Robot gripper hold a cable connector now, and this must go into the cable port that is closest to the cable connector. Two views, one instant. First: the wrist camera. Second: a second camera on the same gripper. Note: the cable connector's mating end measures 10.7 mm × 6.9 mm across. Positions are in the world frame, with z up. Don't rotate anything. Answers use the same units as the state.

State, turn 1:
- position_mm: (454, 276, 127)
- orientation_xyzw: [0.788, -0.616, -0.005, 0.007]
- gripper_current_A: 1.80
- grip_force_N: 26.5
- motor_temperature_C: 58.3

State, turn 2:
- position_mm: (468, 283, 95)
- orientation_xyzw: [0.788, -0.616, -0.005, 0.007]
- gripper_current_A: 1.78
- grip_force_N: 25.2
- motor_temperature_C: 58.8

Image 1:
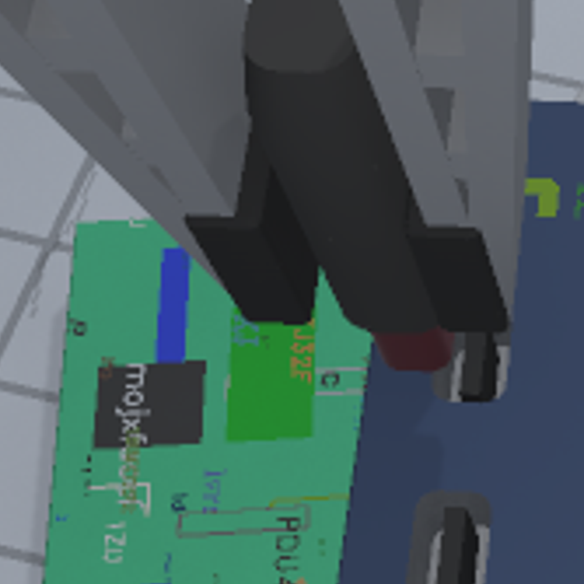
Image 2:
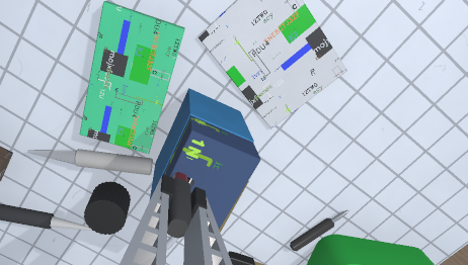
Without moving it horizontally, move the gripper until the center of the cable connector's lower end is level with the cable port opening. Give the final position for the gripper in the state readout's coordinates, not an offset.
(468, 283, 93)

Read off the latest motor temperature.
58.8 C

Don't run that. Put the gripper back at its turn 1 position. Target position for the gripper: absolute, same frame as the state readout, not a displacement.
(454, 276, 127)
